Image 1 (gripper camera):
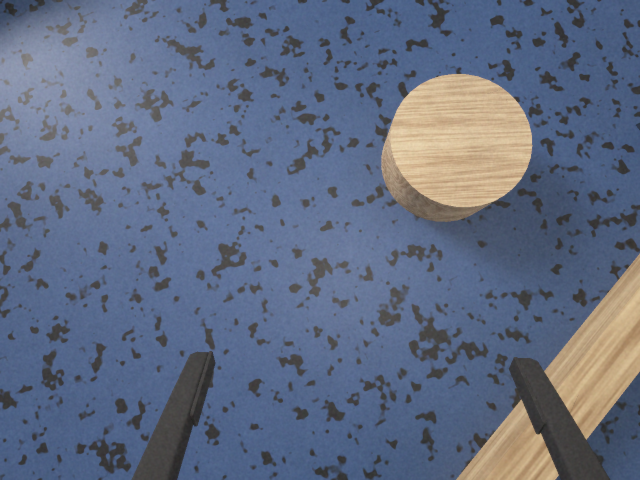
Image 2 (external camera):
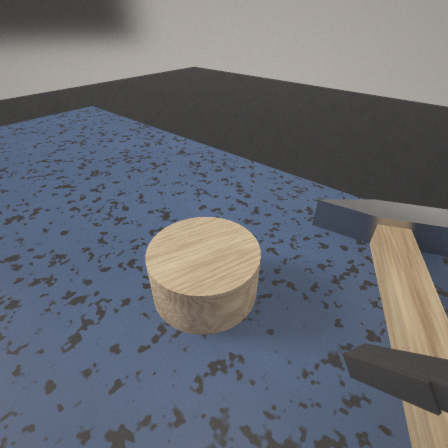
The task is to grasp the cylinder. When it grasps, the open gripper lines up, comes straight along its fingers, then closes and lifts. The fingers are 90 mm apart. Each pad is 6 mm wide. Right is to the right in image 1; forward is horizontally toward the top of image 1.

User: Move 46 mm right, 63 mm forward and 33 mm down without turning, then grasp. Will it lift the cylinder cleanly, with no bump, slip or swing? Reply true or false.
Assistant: false
